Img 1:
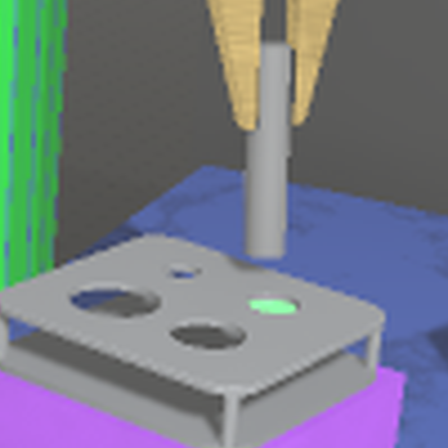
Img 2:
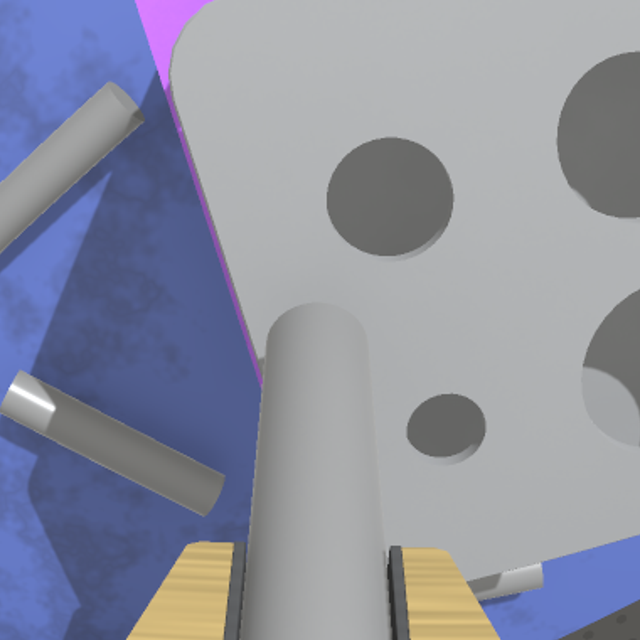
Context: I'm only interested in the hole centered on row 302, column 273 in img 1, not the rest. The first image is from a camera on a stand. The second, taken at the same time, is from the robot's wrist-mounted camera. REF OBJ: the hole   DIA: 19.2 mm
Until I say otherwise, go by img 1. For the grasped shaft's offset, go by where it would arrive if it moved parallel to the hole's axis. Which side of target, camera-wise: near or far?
Far.
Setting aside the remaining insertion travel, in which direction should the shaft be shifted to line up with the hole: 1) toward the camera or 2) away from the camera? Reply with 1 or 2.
1
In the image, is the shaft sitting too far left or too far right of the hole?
Left
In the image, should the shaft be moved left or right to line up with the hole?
Right
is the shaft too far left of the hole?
yes
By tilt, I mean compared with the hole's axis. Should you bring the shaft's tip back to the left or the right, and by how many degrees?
The left, 4.7°
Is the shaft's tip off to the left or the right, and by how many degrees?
The right, 4.7°
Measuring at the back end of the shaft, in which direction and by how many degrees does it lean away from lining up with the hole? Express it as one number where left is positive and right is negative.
+4.7°
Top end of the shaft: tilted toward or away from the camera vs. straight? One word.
away
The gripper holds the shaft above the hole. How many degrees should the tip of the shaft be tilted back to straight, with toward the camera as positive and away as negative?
-7.8°
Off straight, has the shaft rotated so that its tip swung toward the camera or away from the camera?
Toward the camera
